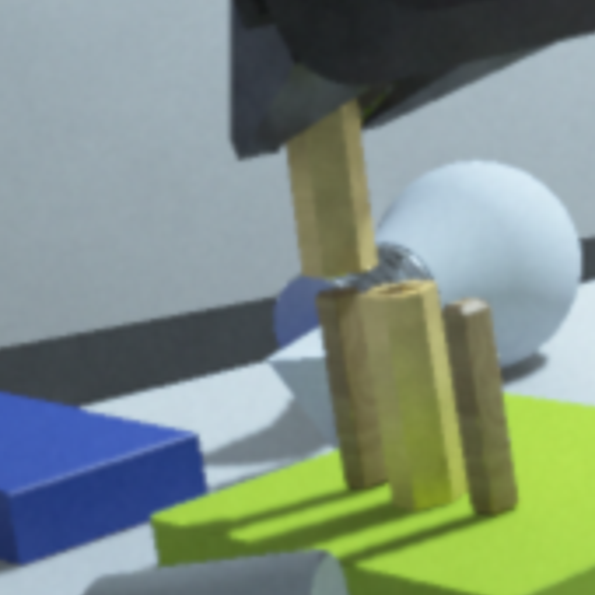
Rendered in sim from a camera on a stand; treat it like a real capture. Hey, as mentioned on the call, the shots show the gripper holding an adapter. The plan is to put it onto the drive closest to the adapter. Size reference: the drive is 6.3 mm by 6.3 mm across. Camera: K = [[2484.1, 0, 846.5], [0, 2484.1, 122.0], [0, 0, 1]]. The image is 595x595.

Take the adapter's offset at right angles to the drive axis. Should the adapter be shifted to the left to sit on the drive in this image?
Yes
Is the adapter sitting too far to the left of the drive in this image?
No
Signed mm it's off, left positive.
-1.0 mm
